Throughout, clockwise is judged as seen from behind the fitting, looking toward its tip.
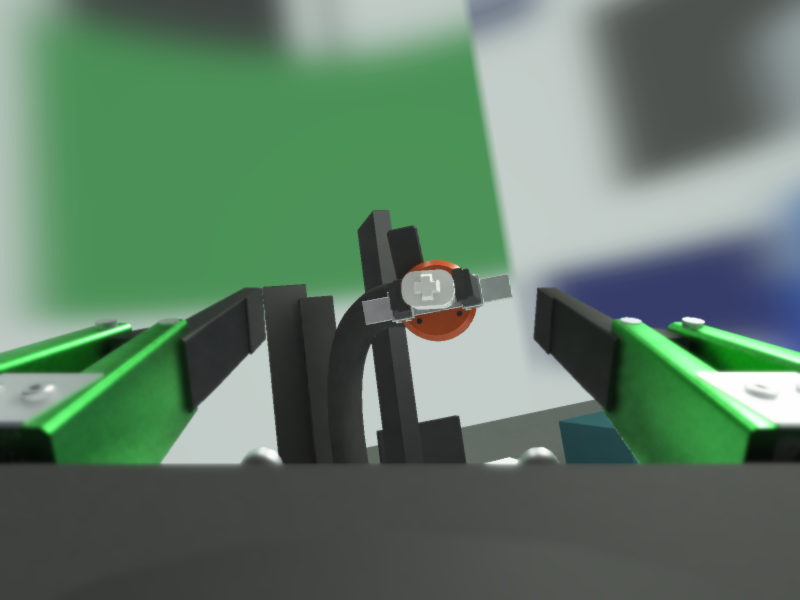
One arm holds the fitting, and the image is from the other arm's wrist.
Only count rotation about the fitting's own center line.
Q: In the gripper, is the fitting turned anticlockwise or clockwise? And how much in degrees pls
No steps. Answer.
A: Anticlockwise, 8 deg
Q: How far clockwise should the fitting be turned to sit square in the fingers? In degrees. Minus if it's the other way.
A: 8
